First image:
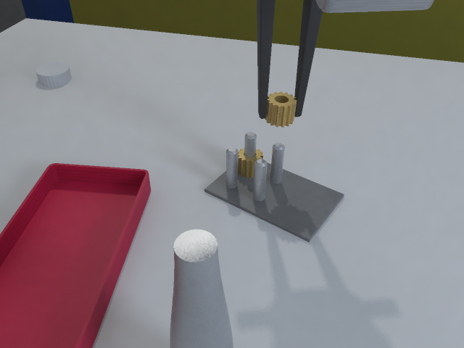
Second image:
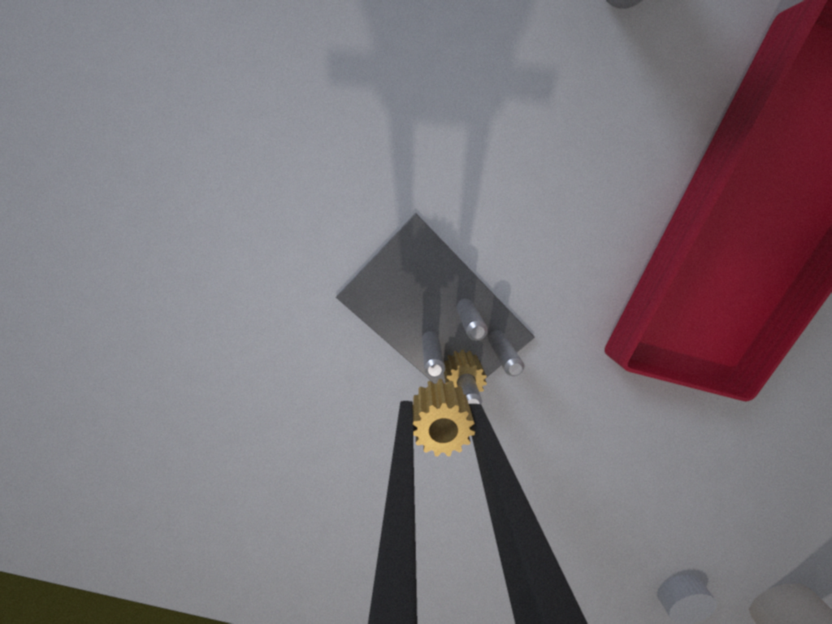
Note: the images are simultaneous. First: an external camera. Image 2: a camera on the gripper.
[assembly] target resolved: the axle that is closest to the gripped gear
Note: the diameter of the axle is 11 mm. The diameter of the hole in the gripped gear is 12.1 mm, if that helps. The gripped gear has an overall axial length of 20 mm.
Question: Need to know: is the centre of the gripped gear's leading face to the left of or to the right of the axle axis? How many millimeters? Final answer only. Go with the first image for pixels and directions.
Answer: Left, 1.7 mm
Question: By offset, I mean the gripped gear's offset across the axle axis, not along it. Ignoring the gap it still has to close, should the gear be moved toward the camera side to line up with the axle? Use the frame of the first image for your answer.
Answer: Yes
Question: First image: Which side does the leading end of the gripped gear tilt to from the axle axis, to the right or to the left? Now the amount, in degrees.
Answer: Left, 1.4°
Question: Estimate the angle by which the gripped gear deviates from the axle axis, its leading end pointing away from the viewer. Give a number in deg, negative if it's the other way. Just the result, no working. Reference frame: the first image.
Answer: 1.9
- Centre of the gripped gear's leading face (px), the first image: [279, 119]
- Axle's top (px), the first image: [278, 144]
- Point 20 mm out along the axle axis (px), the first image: [280, 126]
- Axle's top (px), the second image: [434, 370]
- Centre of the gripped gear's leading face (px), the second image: [439, 403]
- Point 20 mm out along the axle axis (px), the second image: [437, 390]
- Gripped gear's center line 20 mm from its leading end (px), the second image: [443, 430]
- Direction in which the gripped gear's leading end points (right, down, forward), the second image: [-0.01, -0.31, 0.95]
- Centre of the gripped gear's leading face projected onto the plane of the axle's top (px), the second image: [436, 376]
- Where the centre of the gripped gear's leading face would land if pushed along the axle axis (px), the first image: [277, 142]
